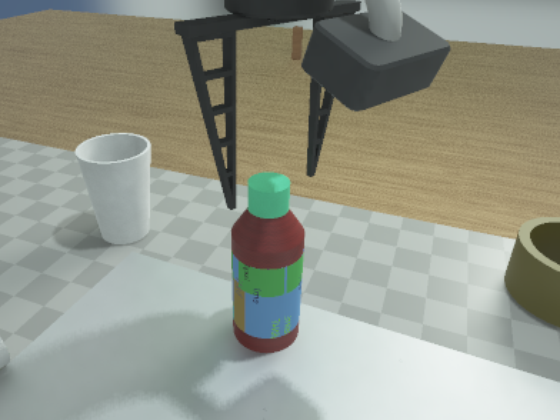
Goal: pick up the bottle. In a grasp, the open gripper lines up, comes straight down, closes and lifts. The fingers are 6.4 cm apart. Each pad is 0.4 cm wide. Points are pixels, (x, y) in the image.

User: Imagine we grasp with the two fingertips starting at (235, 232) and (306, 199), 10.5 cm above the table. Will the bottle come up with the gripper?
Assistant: Yes.
